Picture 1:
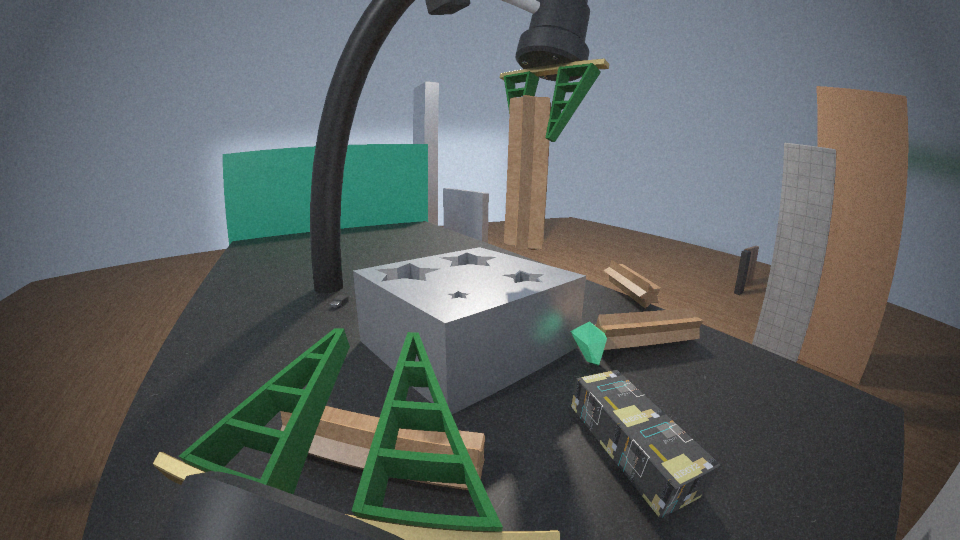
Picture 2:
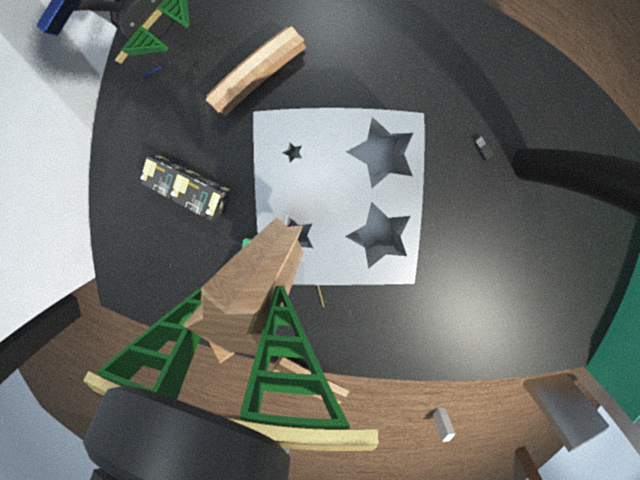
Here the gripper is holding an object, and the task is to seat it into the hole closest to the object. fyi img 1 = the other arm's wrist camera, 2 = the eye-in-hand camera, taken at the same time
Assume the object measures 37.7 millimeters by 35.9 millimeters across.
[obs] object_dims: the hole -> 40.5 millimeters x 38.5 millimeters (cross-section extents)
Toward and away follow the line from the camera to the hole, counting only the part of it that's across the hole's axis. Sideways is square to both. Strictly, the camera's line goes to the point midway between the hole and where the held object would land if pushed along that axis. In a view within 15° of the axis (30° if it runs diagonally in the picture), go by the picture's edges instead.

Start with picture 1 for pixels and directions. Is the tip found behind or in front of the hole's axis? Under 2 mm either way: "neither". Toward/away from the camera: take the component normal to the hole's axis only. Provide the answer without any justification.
in front
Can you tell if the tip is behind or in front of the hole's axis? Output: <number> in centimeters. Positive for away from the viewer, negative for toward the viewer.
-0.85
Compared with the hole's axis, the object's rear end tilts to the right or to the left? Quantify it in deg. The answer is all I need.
right, 1.2 degrees
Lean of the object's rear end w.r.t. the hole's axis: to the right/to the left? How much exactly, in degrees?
right, 1.2 degrees
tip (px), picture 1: [525, 245]
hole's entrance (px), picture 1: [524, 276]
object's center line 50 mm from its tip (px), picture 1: [528, 191]
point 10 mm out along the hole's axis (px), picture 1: [525, 266]
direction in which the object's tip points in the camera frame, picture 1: [-0.03, 0.95, 0.30]
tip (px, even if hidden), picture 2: [284, 238]
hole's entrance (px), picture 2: [295, 236]
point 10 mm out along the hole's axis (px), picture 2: [293, 239]
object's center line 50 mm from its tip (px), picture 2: [271, 259]
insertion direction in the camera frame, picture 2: [0.03, -0.28, 0.96]
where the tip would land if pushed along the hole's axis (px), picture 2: [290, 229]
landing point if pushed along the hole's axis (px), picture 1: [523, 279]
